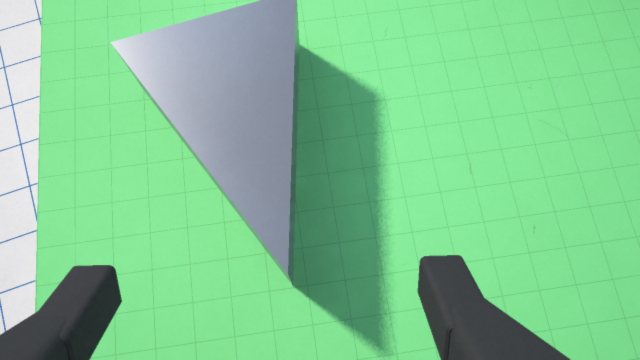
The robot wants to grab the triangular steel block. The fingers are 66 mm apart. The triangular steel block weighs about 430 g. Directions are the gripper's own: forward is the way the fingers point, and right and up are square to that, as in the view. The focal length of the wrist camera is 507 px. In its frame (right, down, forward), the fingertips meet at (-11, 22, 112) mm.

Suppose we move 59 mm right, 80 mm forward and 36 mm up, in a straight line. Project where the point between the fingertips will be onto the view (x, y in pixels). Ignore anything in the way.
(452, 53)

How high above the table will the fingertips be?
-3 mm

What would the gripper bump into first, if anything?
The triangular steel block

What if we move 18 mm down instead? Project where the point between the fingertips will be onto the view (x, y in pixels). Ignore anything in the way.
(273, 343)

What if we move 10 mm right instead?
(315, 278)

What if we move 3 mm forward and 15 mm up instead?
(266, 212)

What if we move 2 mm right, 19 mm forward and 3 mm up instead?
(283, 229)

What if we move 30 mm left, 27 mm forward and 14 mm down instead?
(173, 271)
